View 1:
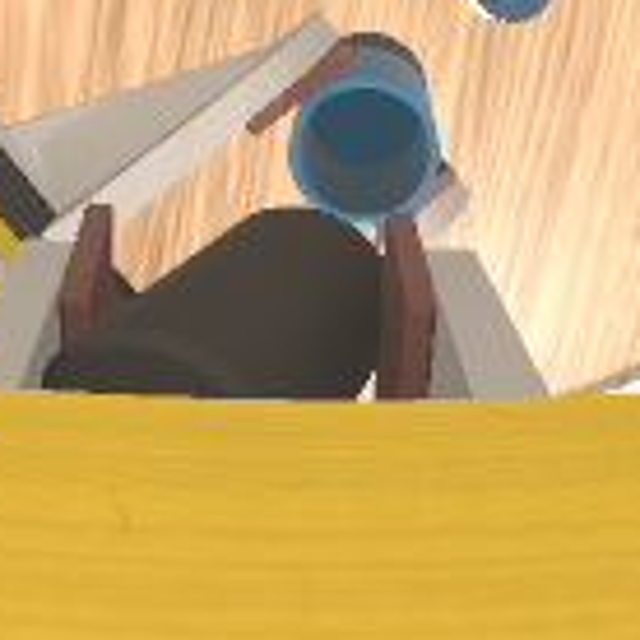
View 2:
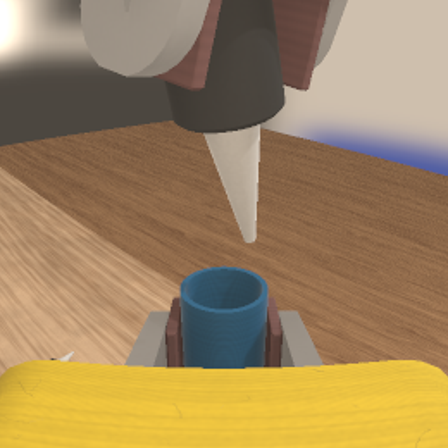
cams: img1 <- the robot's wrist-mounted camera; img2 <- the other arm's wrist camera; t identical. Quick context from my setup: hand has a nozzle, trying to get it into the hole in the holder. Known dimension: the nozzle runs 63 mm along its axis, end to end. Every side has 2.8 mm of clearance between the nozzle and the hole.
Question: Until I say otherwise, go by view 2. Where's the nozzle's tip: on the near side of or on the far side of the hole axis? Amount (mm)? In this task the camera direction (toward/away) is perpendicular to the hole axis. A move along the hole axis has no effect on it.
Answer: 3.3 mm to the near side
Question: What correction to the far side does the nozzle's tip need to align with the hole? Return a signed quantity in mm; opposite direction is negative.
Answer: 3.3
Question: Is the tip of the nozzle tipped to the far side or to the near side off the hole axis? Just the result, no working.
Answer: far side
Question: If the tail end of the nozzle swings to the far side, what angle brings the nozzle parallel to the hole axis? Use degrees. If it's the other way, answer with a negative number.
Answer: 10
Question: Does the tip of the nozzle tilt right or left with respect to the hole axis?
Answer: right
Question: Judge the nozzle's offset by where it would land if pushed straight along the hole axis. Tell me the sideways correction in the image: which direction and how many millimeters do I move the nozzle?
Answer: Left, 5.1 mm
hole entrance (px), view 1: (363, 153)
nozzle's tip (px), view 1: (366, 230)
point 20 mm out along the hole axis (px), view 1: (361, 194)
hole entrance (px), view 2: (224, 287)
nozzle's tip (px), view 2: (249, 239)
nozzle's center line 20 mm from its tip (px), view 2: (234, 145)
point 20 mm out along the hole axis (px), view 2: (224, 199)
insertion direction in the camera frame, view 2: [0.00, 0.95, 0.30]
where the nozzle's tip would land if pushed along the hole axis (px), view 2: (248, 296)
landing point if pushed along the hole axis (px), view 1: (367, 200)
